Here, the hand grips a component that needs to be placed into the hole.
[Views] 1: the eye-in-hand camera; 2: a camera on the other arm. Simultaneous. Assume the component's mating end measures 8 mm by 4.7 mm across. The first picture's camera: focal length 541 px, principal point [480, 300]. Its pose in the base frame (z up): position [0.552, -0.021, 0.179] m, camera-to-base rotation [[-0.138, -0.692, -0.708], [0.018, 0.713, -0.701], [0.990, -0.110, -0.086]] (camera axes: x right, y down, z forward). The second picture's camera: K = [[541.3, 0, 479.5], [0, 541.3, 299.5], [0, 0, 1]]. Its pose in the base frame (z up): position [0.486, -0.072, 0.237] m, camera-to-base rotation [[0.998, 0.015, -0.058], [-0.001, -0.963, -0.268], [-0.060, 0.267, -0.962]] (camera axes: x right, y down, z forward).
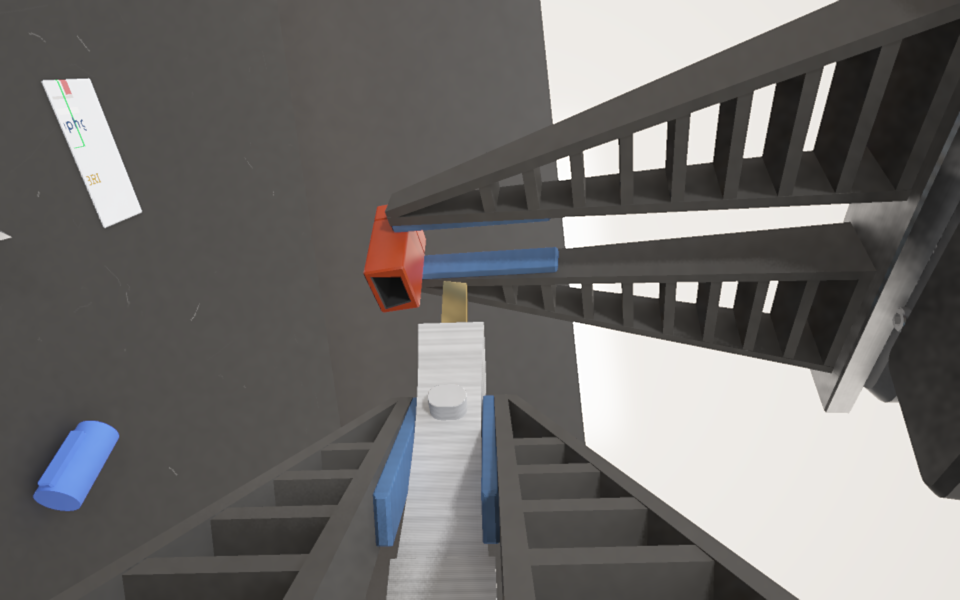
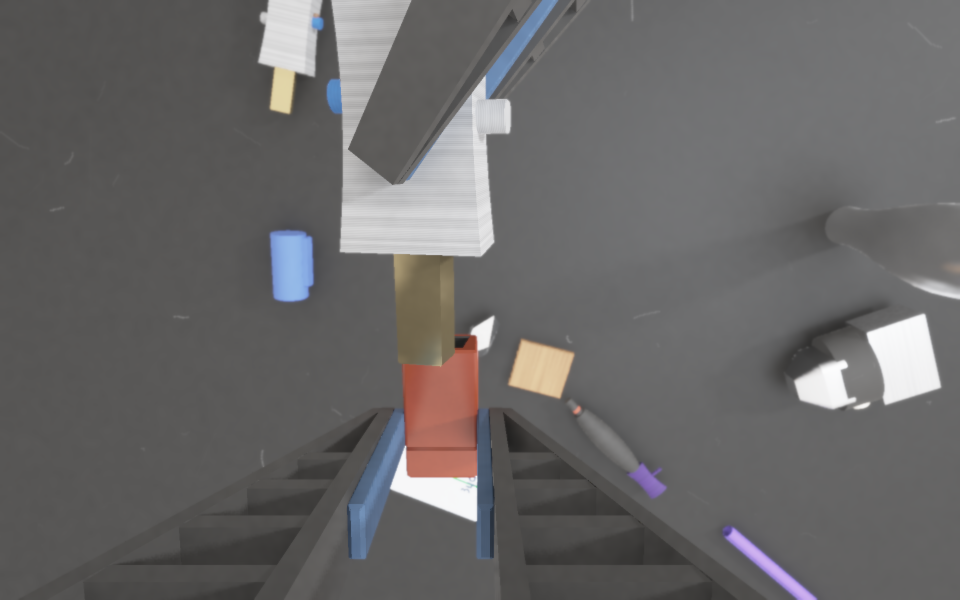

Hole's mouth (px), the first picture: [392, 291]
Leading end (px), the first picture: [456, 294]
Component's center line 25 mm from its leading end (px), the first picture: [453, 394]
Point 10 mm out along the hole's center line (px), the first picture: [386, 326]
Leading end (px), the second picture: [424, 359]
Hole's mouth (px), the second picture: [441, 341]
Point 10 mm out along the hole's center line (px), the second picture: [439, 284]
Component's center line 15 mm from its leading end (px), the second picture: [421, 257]
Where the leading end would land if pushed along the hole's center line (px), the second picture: [424, 373]
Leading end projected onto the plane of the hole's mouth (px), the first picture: [456, 286]
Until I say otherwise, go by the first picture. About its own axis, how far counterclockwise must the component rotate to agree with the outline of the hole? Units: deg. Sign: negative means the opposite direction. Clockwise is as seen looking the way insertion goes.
10
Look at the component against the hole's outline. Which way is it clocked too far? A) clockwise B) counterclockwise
A
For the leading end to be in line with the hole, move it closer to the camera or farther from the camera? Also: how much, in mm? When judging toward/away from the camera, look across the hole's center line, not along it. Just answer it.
3.1 mm farther
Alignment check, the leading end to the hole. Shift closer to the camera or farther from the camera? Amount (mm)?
3.1 mm farther
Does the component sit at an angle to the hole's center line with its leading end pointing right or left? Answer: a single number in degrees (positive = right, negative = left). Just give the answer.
0
